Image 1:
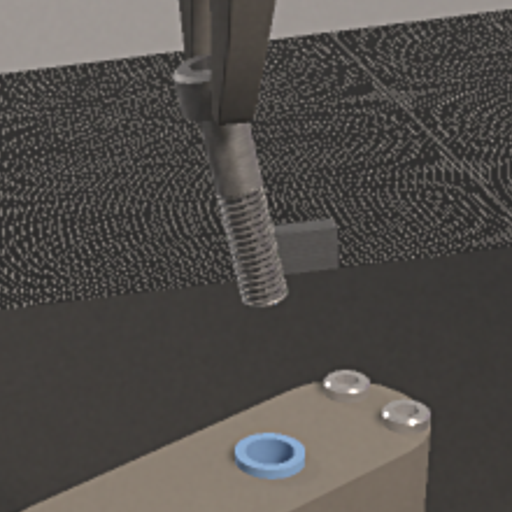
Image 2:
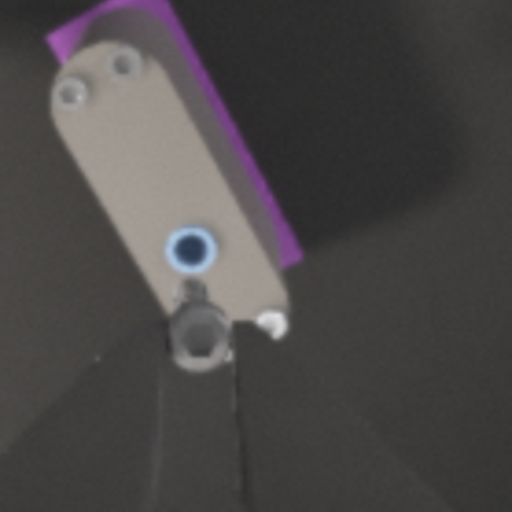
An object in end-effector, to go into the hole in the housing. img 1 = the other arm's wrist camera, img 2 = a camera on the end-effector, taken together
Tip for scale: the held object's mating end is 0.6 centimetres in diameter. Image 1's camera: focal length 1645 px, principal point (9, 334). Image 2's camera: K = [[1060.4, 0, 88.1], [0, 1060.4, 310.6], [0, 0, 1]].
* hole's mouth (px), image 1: (270, 451)
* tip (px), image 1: (265, 297)
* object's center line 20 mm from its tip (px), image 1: (231, 153)
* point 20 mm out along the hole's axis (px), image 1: (273, 317)
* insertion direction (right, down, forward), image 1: [0.05, 0.88, 0.46]
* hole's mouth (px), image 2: (191, 250)
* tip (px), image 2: (190, 294)
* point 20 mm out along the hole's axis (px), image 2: (189, 293)
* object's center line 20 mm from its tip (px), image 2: (196, 321)
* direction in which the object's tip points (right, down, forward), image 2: [0.05, -0.21, 0.98]
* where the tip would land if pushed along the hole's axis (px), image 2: (191, 245)
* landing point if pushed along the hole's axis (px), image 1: (262, 451)
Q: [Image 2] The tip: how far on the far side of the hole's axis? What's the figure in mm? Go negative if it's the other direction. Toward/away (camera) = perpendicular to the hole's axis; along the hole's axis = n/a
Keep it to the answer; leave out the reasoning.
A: -1.0
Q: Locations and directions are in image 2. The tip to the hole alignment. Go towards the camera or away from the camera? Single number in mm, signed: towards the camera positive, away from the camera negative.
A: -1.0
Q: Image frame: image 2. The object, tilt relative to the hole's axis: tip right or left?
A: left
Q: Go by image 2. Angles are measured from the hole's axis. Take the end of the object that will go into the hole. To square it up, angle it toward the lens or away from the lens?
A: Toward the lens
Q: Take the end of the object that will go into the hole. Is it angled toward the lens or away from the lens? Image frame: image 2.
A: Away from the lens
